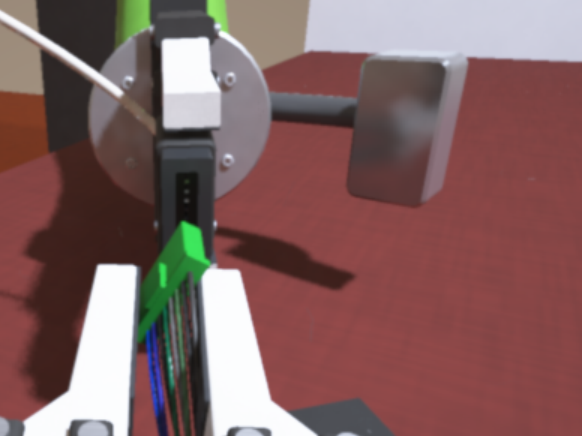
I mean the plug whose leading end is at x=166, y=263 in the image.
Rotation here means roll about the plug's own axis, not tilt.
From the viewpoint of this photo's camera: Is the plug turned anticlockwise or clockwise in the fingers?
Clockwise

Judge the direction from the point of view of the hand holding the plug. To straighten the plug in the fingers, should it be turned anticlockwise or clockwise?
Anticlockwise

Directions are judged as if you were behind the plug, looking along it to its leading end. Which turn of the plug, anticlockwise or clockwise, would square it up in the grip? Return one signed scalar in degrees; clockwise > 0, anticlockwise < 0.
-26

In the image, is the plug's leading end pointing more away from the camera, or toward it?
Away
